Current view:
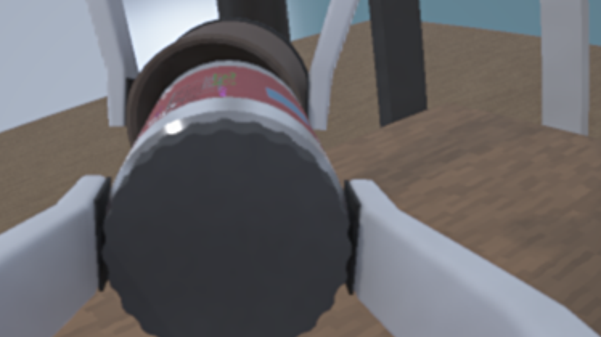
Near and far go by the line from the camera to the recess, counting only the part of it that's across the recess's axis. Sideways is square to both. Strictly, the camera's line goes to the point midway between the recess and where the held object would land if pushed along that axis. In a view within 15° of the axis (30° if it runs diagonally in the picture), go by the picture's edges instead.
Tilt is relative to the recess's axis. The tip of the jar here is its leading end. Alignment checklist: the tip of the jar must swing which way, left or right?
right

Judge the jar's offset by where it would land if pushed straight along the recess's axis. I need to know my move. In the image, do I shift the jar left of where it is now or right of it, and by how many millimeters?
Left of it, 8 mm

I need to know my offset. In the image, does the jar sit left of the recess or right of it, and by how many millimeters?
Right of it, 8 mm

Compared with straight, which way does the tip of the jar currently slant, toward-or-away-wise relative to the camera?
Away from the camera
